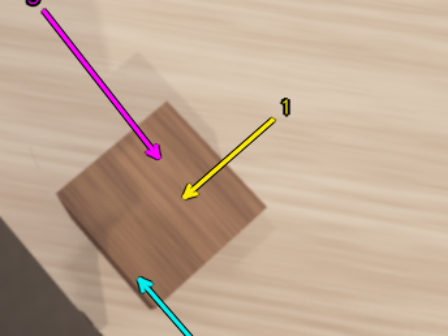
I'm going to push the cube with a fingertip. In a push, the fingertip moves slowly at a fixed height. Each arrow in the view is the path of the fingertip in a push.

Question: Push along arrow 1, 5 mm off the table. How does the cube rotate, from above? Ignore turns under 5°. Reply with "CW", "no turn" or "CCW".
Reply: no turn
